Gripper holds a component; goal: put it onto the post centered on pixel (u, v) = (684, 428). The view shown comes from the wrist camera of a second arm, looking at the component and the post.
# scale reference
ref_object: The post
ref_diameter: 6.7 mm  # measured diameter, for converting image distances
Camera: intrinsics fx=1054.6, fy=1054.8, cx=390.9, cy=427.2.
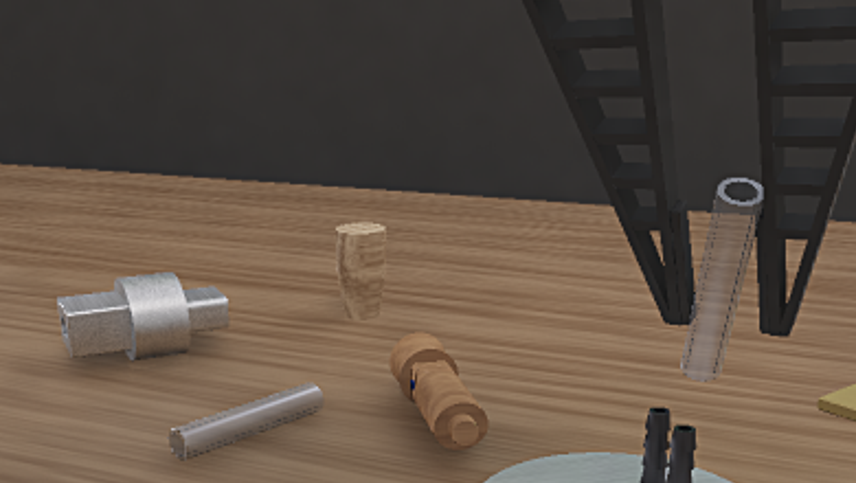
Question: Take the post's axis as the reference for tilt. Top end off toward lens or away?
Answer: toward
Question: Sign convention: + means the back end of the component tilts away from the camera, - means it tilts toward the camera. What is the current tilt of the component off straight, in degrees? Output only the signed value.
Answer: -25
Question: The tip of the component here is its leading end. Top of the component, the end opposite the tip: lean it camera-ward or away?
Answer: Away
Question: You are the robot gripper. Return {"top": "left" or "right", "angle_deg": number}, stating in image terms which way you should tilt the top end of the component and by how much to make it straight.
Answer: {"top": "left", "angle_deg": 5}
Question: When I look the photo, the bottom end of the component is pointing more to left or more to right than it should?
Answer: left
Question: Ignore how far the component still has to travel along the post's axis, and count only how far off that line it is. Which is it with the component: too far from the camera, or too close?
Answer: Too far from the camera, 8 mm.
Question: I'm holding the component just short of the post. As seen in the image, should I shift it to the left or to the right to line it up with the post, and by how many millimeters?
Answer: To the left, 2 mm
